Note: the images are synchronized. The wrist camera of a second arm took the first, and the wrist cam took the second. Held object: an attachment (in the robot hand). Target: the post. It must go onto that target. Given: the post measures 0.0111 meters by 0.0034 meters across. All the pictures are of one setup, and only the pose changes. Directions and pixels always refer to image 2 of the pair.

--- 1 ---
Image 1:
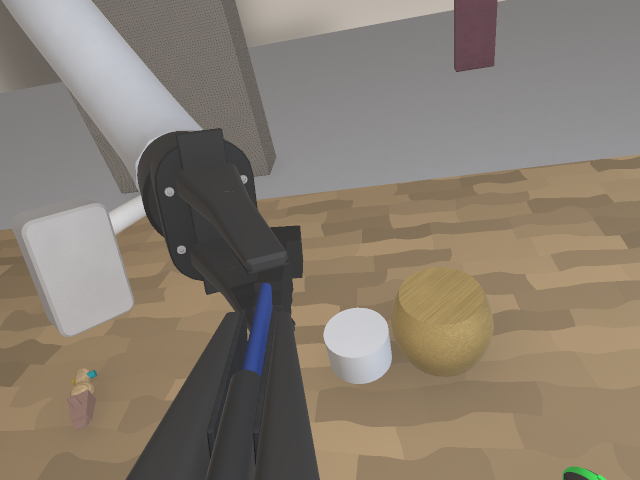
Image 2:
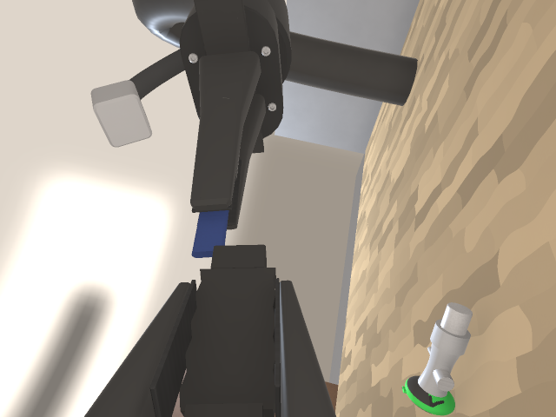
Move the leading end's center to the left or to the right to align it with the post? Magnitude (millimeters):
11 mm left
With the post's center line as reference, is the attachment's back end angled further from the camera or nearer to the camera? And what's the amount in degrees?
0°
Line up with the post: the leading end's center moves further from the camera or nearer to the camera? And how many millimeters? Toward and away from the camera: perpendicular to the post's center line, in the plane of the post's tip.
2 mm further
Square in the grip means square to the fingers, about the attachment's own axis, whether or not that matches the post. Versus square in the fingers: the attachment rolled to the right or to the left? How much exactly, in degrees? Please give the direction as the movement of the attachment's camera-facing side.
0°
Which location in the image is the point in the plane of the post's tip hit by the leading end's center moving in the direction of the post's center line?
(240, 253)

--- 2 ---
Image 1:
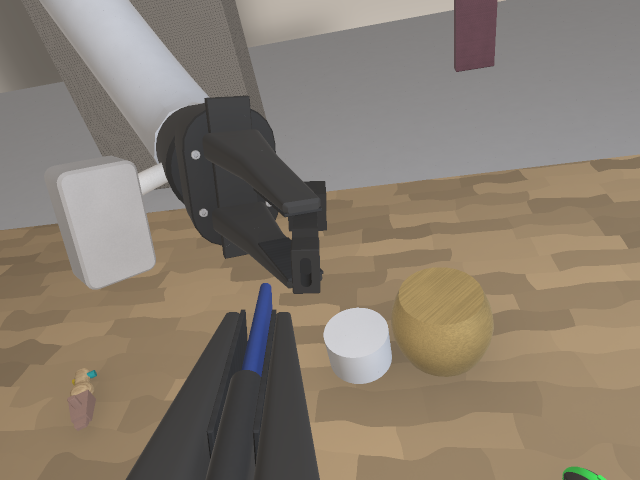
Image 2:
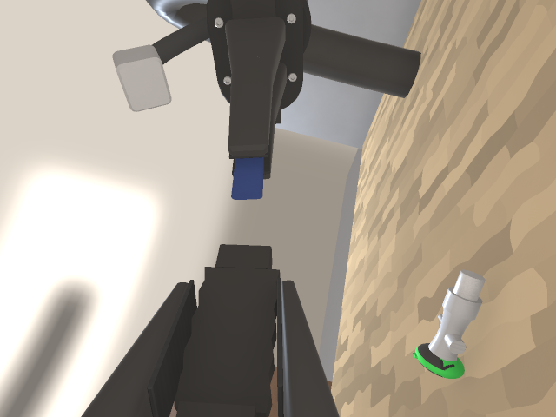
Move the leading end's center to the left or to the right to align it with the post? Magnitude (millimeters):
1 mm left
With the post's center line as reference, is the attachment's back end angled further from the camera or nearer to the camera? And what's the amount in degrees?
1° further
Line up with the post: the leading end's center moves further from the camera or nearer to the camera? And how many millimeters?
12 mm nearer
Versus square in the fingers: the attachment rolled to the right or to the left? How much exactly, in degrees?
0°
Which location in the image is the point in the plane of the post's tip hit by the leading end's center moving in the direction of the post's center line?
(248, 219)

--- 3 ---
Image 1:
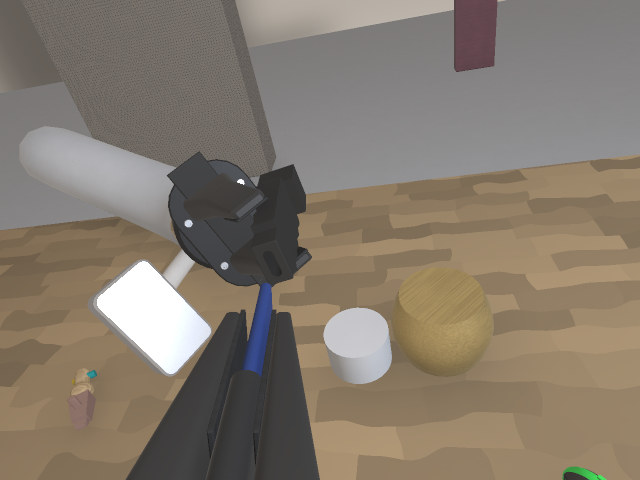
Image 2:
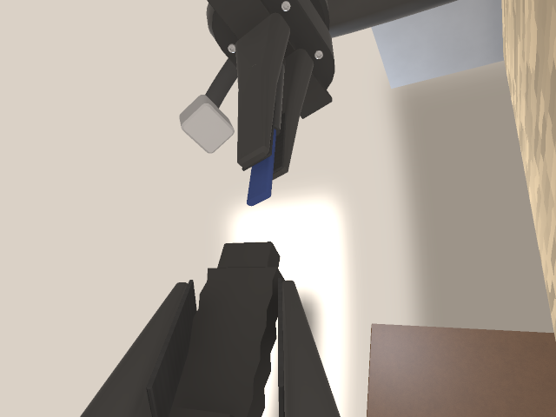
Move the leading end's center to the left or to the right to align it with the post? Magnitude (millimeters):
0 mm
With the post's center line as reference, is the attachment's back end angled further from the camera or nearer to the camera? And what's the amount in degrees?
6° further
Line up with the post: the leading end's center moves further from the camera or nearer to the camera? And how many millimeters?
0 mm
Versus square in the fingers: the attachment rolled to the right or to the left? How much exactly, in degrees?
17° left
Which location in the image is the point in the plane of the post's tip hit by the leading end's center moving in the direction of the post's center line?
(258, 199)
